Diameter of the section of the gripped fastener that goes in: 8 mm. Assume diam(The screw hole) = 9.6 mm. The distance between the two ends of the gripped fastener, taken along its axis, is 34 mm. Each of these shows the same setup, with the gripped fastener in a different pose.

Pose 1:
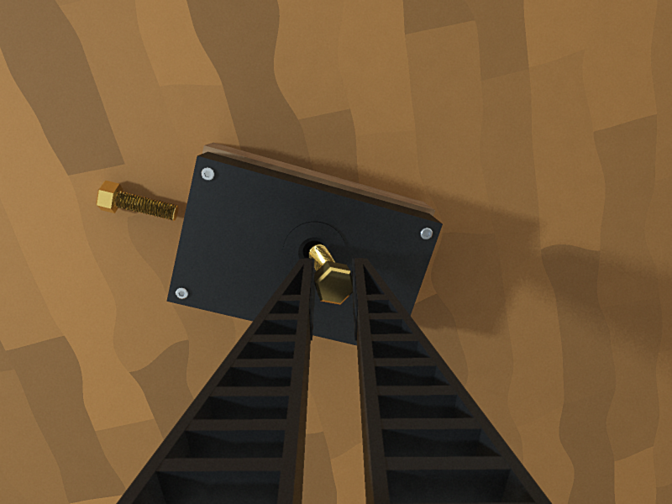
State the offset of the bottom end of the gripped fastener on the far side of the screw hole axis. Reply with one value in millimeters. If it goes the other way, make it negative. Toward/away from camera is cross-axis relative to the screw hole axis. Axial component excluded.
-0.6

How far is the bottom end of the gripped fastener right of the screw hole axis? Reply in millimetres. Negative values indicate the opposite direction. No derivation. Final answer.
1.7

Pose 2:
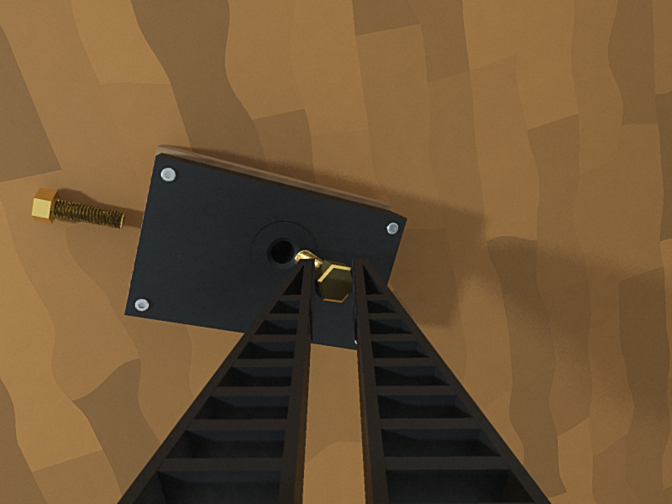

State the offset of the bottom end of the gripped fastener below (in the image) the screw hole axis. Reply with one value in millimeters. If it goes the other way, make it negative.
2.5

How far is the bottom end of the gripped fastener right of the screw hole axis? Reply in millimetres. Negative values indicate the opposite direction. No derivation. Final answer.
7.8

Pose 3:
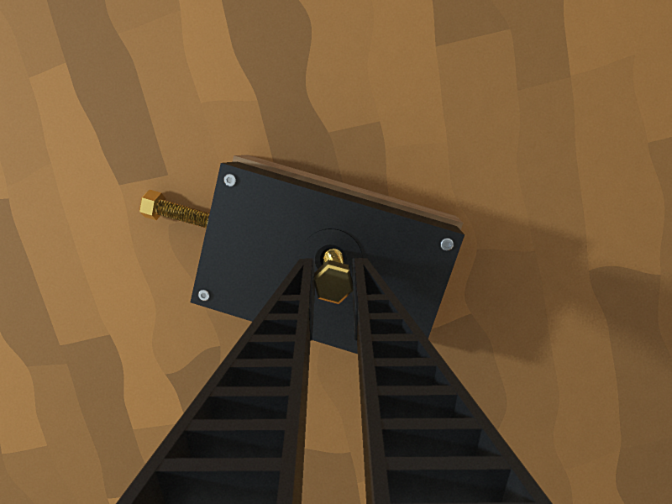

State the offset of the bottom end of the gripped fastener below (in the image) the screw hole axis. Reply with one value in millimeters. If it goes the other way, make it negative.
-1.3

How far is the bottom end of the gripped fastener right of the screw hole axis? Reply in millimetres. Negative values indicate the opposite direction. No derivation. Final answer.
1.3

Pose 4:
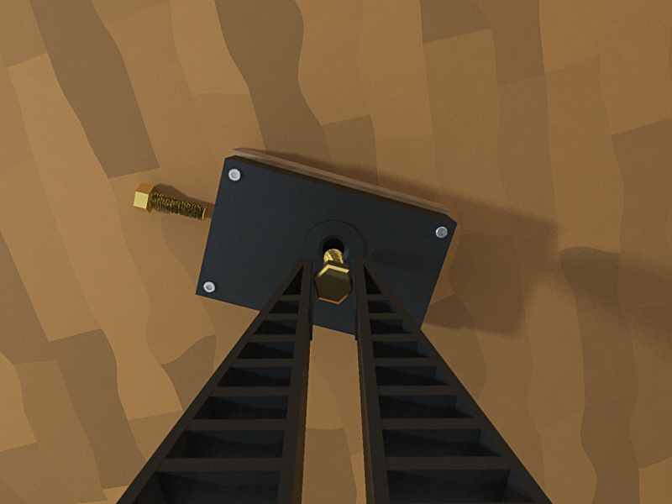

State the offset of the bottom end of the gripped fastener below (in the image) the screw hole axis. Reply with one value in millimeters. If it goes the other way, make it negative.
0.0

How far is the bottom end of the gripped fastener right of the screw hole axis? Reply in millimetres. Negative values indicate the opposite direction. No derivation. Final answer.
0.0

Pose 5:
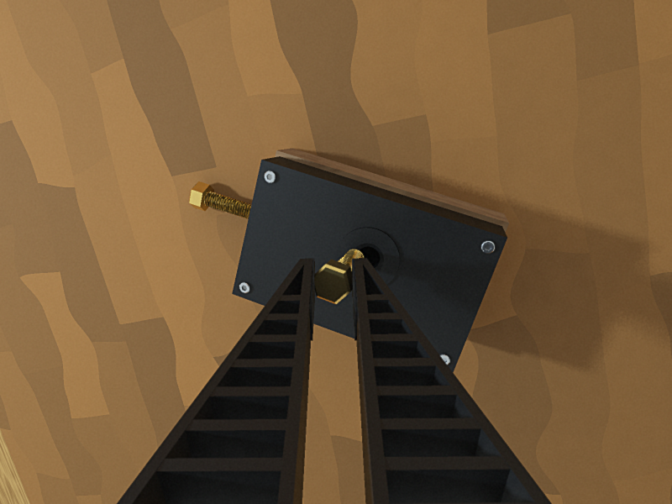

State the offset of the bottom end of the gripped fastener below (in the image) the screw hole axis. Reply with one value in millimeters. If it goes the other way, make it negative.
-0.7

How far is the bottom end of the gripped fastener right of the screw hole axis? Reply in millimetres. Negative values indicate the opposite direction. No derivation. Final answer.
-4.7

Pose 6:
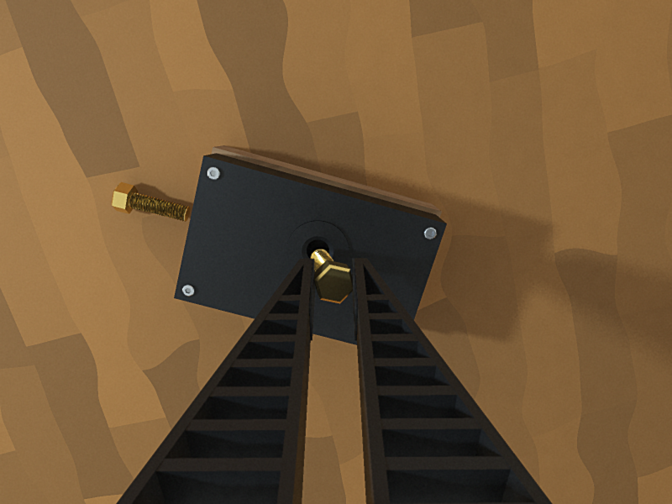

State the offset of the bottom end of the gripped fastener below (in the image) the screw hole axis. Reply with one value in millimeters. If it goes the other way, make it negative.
1.4

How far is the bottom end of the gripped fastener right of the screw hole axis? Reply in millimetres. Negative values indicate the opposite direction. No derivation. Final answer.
1.1

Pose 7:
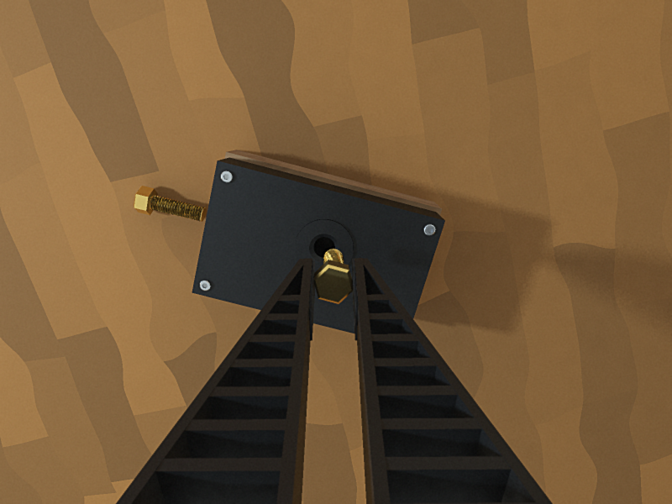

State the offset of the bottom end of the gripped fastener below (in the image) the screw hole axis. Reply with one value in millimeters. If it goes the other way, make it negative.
-0.7

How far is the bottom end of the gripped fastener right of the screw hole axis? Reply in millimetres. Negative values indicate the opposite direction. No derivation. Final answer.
4.8

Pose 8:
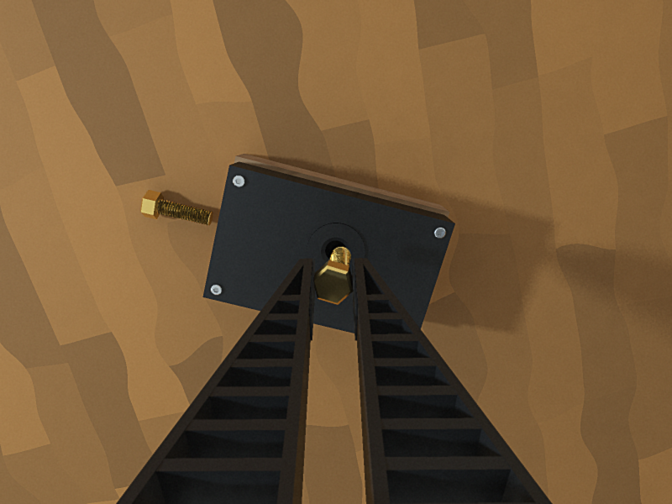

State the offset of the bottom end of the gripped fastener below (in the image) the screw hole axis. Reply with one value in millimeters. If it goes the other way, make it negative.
-3.5

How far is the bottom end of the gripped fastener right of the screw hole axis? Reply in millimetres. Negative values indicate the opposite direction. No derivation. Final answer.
2.2
